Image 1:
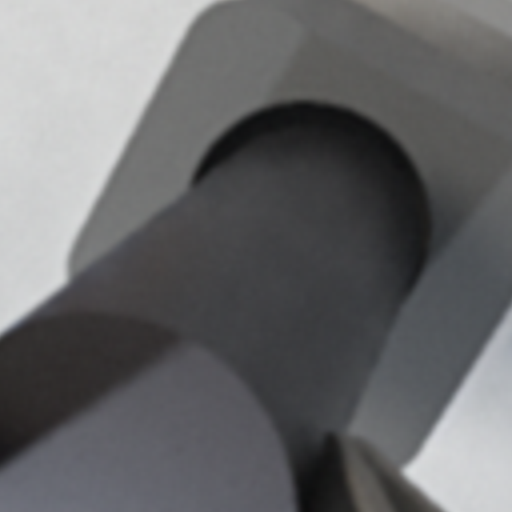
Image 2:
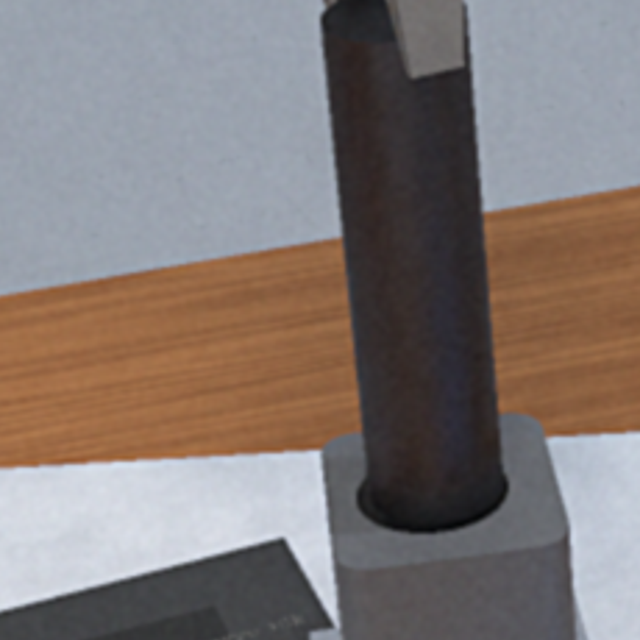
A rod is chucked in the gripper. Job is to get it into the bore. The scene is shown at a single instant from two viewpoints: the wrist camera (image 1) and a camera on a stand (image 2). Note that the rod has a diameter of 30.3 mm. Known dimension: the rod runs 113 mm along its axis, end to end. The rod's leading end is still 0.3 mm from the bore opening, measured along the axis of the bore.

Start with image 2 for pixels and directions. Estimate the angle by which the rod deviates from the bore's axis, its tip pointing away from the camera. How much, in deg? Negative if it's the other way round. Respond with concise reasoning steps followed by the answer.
If it were straight, the rod would be seen about 58° from end-on
It's seen about 58° from end-on
Its tail end leans 58 - 58 = 0°
=> 0
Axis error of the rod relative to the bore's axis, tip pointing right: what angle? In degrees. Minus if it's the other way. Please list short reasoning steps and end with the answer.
Tip at (436, 486)
50 mm back along its center line: (418, 287)
If it were straight, that would be at (418, 288)
The difference has a component of 0.3 px left
At about 4.68 px/mm, that's 0.3 / 4.68 = 0.1 mm
Its tail end leans asin(0.1 / 50) = 0° that way
=> 0
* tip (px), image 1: (309, 235)
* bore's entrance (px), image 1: (305, 224)
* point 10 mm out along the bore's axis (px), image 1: (294, 237)
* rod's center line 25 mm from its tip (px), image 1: (281, 272)
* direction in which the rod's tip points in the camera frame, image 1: [0.25, -0.19, 0.95]
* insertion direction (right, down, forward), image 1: [0.26, -0.19, 0.95]
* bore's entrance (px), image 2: (432, 491)
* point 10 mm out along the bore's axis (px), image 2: (429, 452)
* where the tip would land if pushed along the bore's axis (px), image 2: (436, 487)
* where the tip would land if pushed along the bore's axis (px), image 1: (310, 235)
